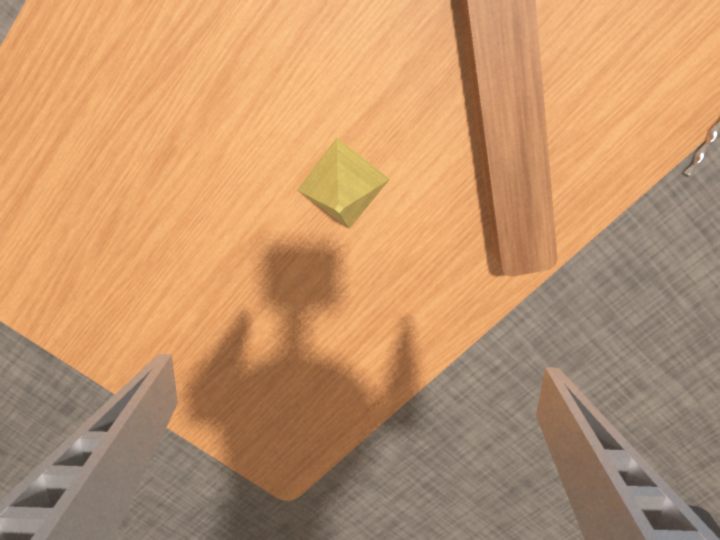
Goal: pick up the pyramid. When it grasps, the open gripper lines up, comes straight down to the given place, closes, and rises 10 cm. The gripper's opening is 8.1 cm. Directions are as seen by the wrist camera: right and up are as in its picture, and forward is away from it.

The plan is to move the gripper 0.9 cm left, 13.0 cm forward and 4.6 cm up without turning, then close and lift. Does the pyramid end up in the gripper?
No.

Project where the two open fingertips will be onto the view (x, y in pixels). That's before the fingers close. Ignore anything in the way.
[250, 223] and [426, 229]
